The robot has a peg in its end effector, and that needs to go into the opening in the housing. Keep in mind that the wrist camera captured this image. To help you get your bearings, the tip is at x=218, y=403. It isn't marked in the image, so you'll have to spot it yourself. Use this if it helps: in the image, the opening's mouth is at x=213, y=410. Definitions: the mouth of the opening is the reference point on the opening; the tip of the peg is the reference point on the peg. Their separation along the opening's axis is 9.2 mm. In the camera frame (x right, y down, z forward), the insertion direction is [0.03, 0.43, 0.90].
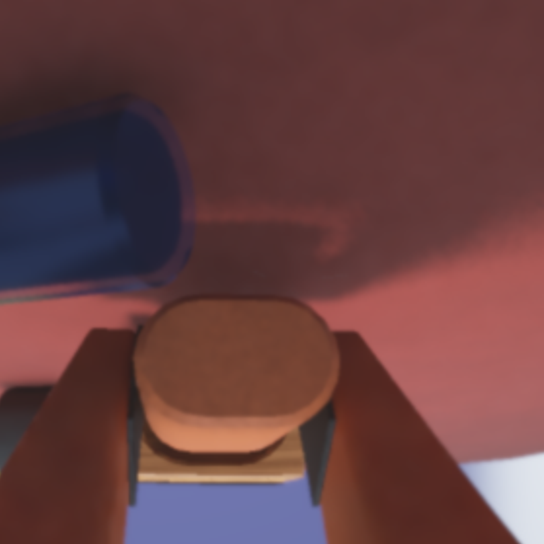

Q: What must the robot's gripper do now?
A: It's lined up and straight, so slide it straight in.

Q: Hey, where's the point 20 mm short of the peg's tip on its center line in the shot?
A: x=227, y=383

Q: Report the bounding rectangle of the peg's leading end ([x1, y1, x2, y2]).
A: [152, 363, 283, 445]

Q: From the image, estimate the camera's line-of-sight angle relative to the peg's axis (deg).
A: 9

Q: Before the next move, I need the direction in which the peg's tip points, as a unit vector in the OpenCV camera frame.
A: [0.03, 0.44, 0.90]

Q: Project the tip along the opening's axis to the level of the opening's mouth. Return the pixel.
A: x=215, y=410
